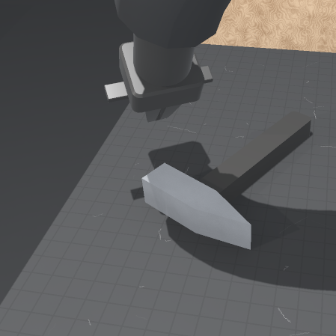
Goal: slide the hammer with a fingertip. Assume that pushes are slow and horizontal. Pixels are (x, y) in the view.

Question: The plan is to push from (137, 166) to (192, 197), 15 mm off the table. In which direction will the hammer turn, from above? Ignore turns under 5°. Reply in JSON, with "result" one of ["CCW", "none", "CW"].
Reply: {"result": "none"}
